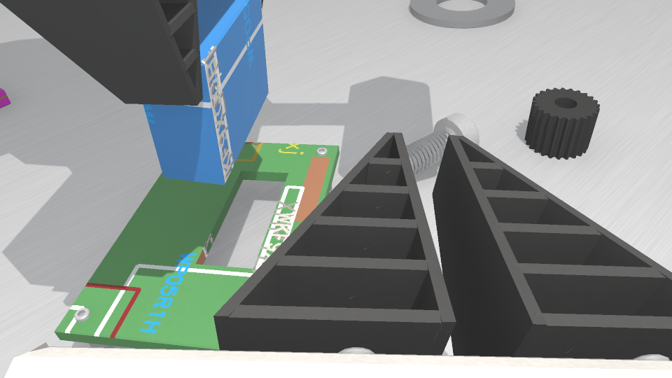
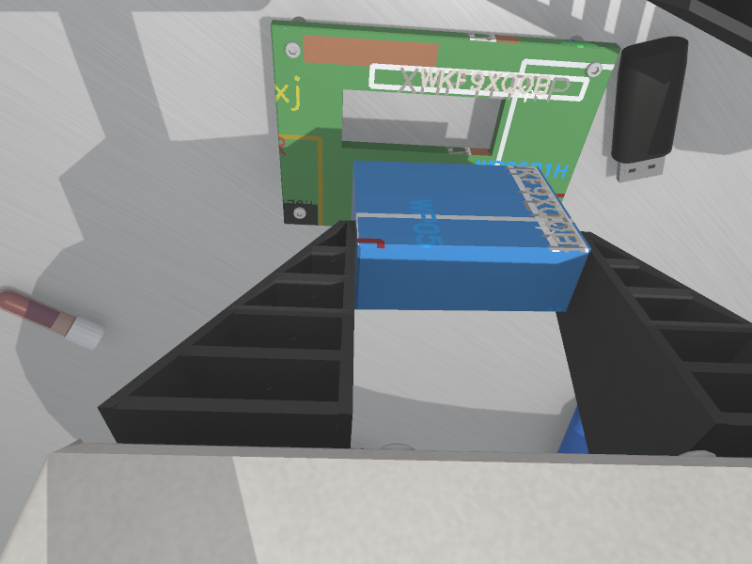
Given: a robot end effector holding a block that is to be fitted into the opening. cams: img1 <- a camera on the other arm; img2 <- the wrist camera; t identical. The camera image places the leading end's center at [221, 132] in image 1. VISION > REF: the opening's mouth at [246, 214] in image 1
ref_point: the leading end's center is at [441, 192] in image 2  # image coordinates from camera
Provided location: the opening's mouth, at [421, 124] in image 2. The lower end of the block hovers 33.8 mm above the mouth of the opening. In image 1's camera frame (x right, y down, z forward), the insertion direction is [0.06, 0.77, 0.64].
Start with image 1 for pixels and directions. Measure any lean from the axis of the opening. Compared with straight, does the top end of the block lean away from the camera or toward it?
toward
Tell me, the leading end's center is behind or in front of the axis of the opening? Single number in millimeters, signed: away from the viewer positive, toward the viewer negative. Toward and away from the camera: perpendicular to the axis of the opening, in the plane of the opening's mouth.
-2.2
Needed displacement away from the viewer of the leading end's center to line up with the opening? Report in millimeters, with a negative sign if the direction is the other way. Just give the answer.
+2.2
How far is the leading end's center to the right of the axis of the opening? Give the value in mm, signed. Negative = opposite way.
-1.3
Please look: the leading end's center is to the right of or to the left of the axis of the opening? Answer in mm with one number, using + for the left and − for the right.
+1.3
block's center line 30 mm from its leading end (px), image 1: [205, 32]
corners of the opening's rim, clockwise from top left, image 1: [241, 170], [288, 173], [253, 268], [195, 264]
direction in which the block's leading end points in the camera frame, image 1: [-0.02, 0.74, 0.68]
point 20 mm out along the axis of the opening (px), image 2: [426, 161]
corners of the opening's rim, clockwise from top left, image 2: [342, 89], [506, 99], [491, 156], [341, 147]
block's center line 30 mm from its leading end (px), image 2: [465, 268]
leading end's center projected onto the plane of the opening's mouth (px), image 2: [429, 125]
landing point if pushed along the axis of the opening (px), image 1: [243, 219]
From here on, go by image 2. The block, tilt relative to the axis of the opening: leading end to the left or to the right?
left
